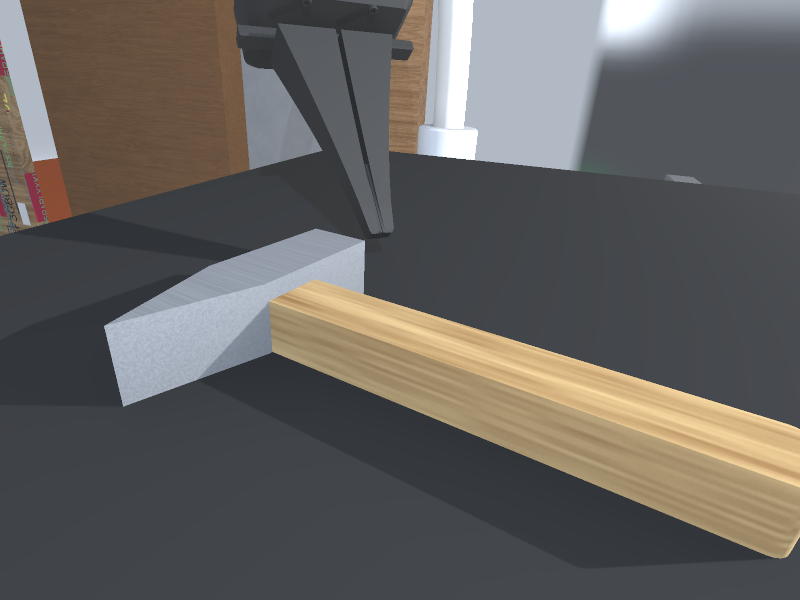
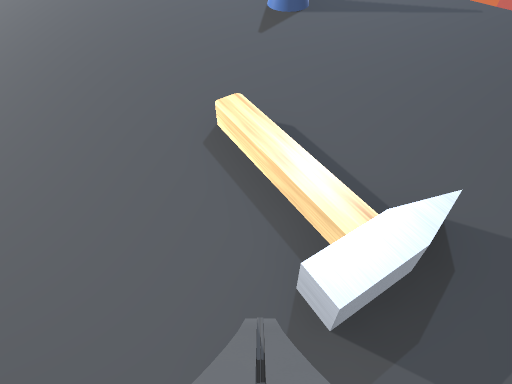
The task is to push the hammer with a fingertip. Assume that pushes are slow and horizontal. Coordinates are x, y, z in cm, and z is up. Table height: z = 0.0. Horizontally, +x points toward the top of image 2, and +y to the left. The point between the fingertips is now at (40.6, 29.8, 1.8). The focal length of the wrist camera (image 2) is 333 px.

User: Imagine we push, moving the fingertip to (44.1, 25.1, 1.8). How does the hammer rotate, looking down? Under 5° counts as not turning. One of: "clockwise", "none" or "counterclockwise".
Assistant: none

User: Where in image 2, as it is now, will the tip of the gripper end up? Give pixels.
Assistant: (354, 252)

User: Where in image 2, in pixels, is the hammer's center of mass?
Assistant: (366, 245)
